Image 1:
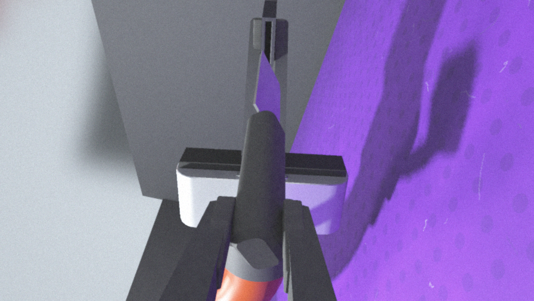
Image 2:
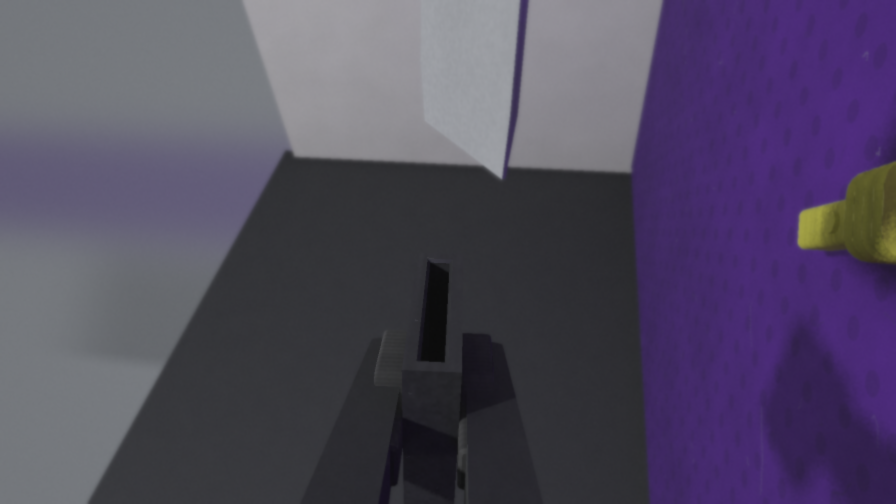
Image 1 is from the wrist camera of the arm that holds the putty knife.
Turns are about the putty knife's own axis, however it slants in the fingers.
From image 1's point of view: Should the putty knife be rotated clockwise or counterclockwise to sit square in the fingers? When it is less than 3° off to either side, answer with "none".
clockwise
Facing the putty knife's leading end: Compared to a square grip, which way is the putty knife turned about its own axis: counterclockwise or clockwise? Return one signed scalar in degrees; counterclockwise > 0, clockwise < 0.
-28
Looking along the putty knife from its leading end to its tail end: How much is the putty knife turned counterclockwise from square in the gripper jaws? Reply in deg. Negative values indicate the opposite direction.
-28
